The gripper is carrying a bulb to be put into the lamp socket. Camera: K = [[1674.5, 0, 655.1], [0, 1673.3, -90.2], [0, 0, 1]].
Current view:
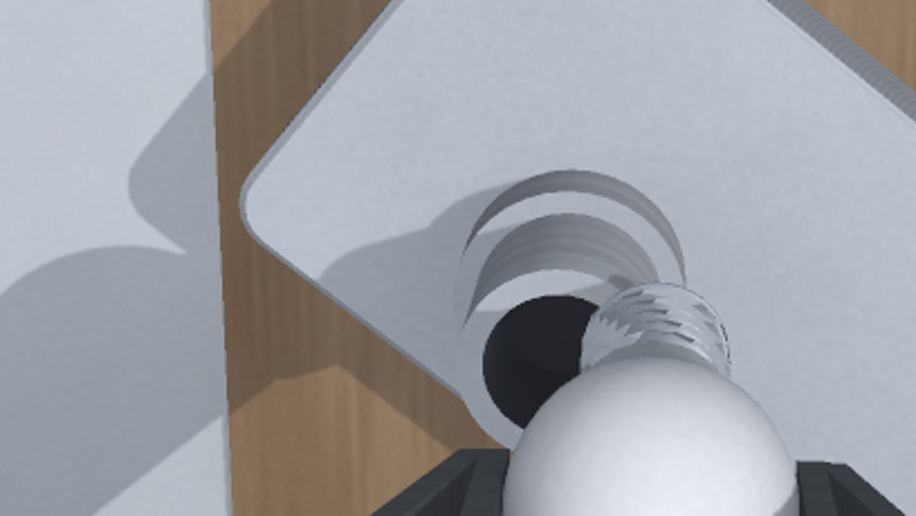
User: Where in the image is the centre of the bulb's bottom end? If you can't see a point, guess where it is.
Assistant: (656,348)
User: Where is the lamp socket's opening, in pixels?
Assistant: (558,366)
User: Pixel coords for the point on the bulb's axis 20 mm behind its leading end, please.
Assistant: (652,473)
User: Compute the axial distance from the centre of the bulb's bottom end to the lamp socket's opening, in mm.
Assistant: 1.9 mm
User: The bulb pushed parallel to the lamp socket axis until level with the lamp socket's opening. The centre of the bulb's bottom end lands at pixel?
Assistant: (657,337)
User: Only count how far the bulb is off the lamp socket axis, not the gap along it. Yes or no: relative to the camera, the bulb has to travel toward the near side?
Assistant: No
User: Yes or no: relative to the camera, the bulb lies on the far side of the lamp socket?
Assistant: No
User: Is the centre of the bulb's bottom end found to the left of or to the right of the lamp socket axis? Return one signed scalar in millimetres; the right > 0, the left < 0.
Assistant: +7.8
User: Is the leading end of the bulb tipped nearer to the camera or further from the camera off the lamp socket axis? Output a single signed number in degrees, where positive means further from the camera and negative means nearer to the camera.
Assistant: 0
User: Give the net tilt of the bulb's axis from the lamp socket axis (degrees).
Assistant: 0°
